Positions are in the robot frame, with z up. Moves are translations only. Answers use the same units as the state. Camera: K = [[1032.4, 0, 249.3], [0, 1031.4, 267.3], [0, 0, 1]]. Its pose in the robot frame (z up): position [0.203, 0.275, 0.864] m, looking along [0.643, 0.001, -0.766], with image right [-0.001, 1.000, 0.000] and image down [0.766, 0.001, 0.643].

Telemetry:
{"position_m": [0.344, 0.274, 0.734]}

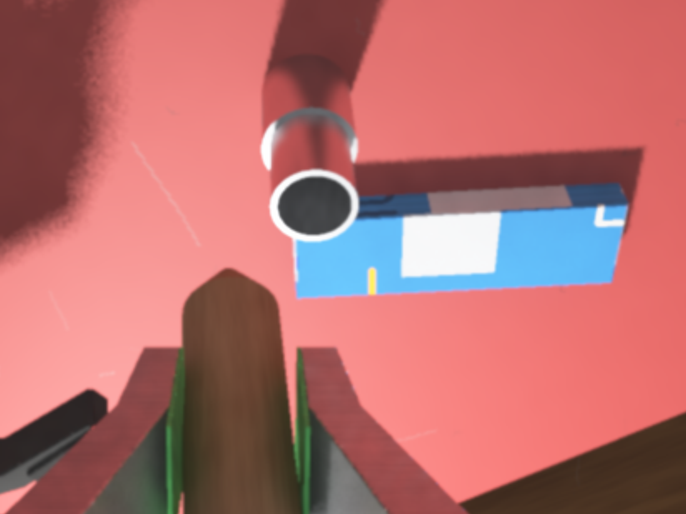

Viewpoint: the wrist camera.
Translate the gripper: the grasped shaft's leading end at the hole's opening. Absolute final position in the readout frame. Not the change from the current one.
[0.364, 0.295, 0.682]
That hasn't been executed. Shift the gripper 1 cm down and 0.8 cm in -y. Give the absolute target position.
[0.344, 0.266, 0.724]
